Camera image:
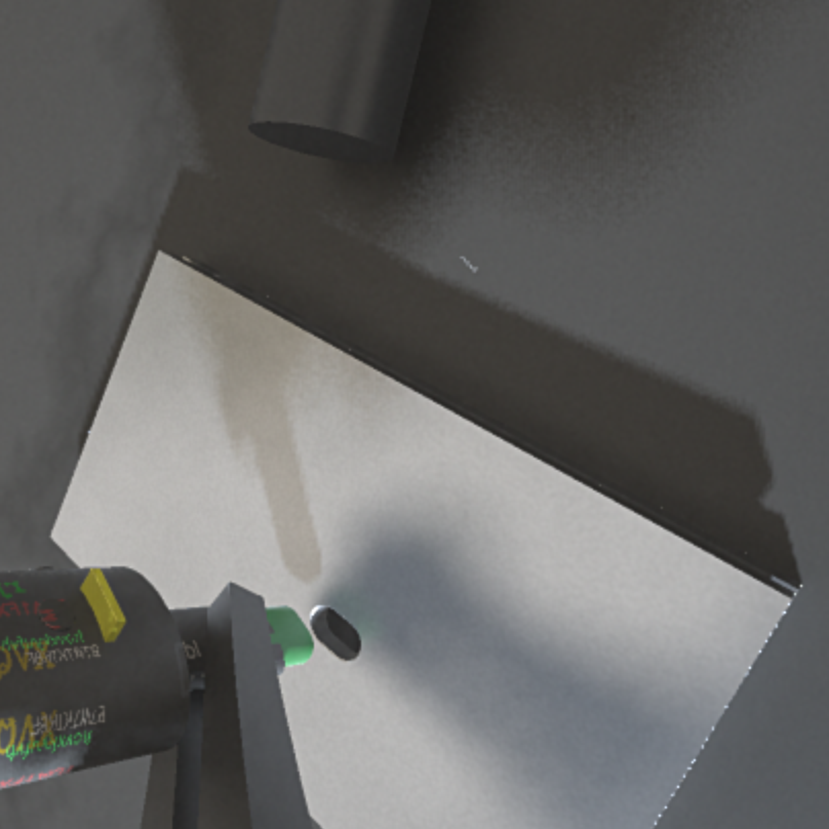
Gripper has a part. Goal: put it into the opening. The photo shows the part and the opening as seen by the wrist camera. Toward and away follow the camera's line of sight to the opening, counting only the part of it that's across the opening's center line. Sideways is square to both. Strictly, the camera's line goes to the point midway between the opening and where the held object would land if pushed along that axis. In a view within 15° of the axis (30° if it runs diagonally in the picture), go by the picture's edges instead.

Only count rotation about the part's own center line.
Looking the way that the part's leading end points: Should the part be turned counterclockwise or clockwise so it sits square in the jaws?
Clockwise
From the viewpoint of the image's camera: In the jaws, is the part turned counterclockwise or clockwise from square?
Counterclockwise
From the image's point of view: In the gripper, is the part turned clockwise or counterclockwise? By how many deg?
Counterclockwise, 4°
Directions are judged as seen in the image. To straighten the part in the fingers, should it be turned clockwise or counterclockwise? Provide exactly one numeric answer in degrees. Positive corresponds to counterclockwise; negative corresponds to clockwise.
-4
